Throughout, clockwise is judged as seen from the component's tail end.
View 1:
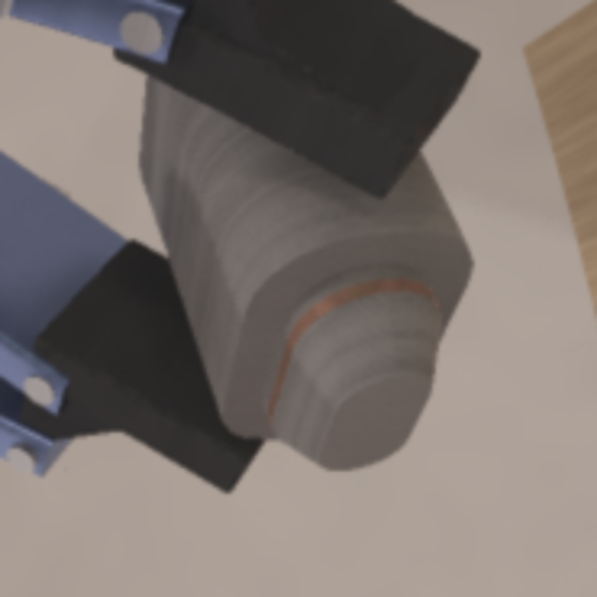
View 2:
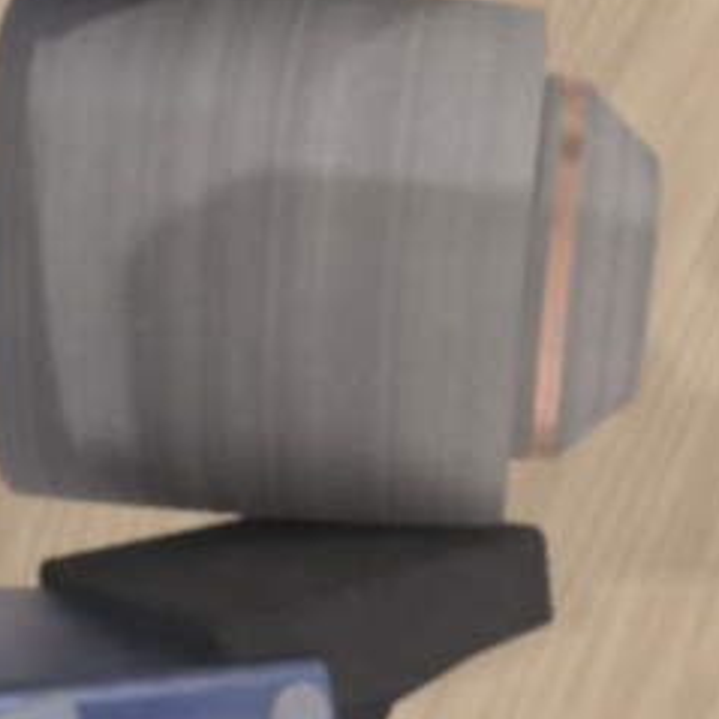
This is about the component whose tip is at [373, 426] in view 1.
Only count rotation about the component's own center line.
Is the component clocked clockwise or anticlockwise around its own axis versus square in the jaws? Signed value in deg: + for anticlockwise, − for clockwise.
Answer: -12
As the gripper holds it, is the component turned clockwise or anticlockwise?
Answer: Clockwise
